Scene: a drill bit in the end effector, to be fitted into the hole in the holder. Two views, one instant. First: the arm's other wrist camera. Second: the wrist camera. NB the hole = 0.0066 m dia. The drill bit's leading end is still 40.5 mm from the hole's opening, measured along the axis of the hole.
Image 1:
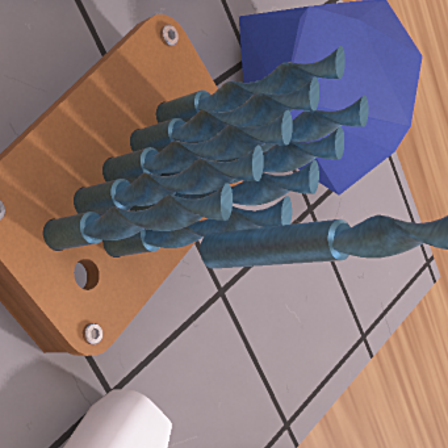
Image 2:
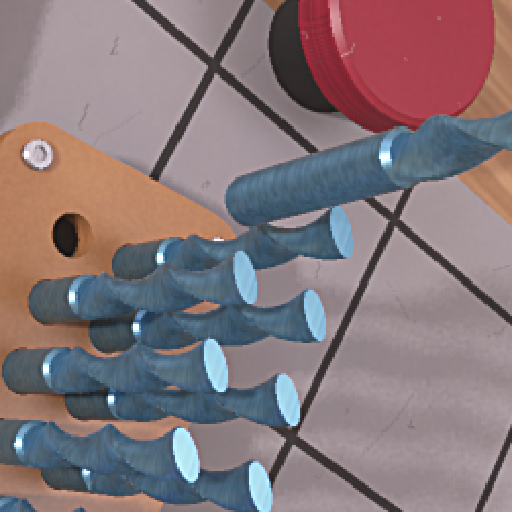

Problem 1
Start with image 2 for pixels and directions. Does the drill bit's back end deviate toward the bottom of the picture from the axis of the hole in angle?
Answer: No

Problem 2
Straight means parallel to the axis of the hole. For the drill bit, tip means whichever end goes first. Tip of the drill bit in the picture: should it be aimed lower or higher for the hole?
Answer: higher

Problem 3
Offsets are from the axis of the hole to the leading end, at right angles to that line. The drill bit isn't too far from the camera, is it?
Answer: Yes, it is.

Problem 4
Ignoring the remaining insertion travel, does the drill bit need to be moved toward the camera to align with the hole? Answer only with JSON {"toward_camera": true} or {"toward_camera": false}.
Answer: {"toward_camera": true}
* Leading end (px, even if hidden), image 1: (210, 251)
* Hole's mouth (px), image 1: (86, 274)
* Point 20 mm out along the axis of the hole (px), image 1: (146, 266)
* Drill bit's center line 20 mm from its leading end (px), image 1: (295, 243)
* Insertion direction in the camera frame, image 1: [-0.70, -0.03, 0.71]
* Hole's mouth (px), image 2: (72, 235)
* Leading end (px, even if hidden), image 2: (244, 202)
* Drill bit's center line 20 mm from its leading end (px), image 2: (347, 173)
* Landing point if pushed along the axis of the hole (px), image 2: (87, 235)
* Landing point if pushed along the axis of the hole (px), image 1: (77, 269)

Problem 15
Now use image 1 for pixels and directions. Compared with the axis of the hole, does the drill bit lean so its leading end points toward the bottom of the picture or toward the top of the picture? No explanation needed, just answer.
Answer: Up

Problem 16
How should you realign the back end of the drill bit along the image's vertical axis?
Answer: Tilt it up
